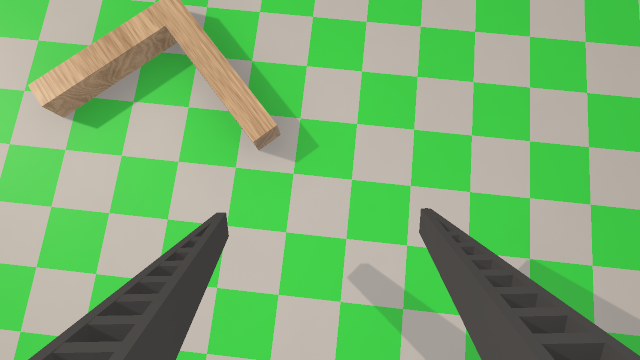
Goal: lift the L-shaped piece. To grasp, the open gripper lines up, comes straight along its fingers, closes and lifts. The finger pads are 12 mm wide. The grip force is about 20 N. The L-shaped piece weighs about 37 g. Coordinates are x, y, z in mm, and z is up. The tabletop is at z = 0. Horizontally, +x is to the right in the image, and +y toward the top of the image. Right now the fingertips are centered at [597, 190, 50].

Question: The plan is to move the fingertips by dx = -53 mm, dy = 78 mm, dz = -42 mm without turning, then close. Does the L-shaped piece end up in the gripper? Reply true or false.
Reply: true
